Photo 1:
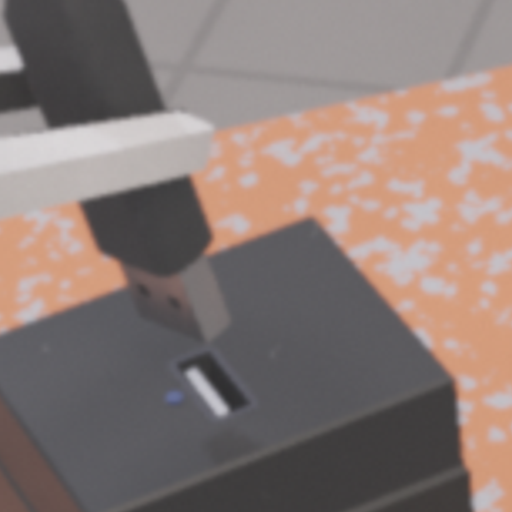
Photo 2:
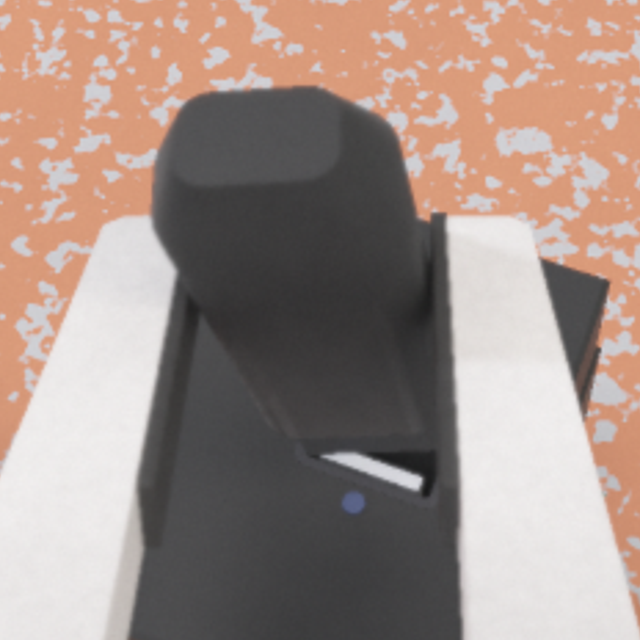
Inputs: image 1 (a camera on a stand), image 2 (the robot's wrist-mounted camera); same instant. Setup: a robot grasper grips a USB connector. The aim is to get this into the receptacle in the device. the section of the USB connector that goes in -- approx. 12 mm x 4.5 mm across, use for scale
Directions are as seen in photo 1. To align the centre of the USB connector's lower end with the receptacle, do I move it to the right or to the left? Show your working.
Lower end at [185, 320], receptacle at [212, 384]
Gap along the axis ≈ 12.2 mm
Pushed straight in, it lands at [197, 398]
Its miss has a component of 17.5 px to the left
Scale that way ≈ 8.22 px/mm
Offset = 17.5 / 8.22 = 2.1 mm
Answer: right

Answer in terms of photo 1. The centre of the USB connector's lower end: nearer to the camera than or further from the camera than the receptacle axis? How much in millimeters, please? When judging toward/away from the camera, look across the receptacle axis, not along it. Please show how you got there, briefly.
Photo 1: lower end at [185, 320], receptacle at [212, 384]
Photo 2: lower end at [376, 427], receptacle at [374, 454]
Let g be the gap along the axis, d the offset away from photo 1's camera, and s the offset to the right in photo 1
s ≈ -2.1 mm
In photo 1 it looks 8.1 mm out along the axis: 0.78 g + 0.63 d = 8.1
In photo 2 it looks 0.2 mm across the axis (right is positive): -0.74 d + 0.67 s = 0.2
Solving: g = 12.1 mm, d = -2.2 mm
Answer: 2.2 mm nearer

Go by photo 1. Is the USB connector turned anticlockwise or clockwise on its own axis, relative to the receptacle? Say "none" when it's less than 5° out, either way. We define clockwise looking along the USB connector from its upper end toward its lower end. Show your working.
Across its lower end, its midline runs from [173, 331] to [198, 308]
Matched to the receptacle, that would run from [169, 329] to [201, 311]
So it's rolled about 21° anticlockwise
Answer: anticlockwise
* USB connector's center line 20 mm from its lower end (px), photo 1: [135, 193]
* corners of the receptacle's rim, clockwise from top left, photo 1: [174, 364], [209, 350], [251, 404], [216, 418]
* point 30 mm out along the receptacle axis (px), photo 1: [184, 188]
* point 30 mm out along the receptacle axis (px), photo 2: [371, 290]
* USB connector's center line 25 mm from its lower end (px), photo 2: [332, 319]
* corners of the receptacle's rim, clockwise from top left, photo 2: [322, 410], [446, 454], [428, 500], [303, 454]
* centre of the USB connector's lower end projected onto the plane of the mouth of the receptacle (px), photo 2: [377, 485]

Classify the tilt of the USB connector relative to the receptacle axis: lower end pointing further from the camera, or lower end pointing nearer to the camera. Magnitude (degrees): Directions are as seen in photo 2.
7° further

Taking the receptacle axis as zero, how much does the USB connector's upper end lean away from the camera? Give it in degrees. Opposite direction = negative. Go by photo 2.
-7
